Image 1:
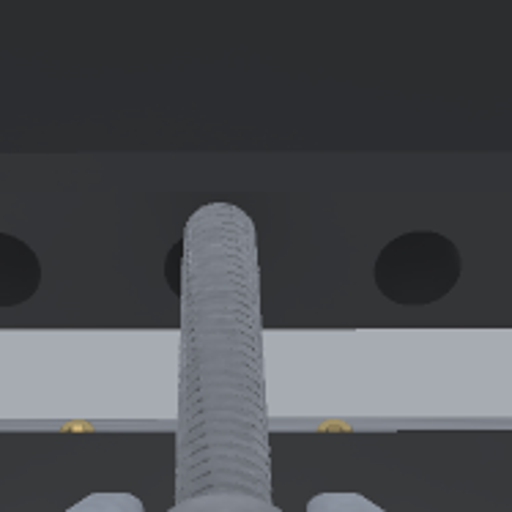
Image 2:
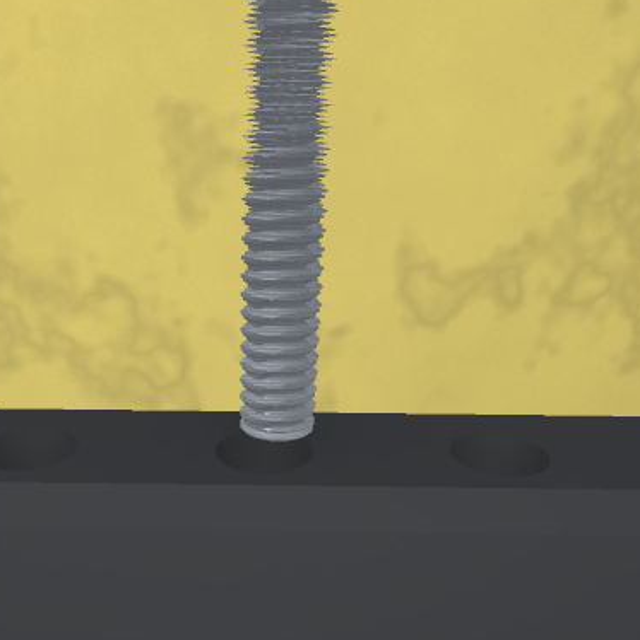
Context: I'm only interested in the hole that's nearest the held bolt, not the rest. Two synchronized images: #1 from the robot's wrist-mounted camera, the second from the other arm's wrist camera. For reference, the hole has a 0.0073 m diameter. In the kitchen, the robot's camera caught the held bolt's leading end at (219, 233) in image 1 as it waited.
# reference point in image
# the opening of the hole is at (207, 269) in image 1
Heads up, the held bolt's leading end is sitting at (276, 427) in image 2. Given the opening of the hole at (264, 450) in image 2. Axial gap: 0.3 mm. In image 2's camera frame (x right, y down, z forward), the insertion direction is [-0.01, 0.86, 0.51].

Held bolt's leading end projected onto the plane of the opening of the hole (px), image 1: (219, 232)
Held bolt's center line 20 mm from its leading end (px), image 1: (221, 371)
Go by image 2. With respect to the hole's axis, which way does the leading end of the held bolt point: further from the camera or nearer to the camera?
Nearer
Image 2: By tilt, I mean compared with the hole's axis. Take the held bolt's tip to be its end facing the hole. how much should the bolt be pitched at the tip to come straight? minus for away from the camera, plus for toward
-2°
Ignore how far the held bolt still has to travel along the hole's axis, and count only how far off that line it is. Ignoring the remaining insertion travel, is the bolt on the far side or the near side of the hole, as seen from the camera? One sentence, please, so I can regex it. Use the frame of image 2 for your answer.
It is on the far side.
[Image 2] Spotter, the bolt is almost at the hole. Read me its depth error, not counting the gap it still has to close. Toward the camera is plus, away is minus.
-4 mm
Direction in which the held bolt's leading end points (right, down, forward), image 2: [-0.02, 0.88, 0.48]
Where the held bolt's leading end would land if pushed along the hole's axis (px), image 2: (276, 430)
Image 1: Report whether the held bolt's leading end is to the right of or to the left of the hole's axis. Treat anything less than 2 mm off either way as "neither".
neither
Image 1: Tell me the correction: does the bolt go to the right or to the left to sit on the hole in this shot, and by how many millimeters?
To the left, 1 millimeter
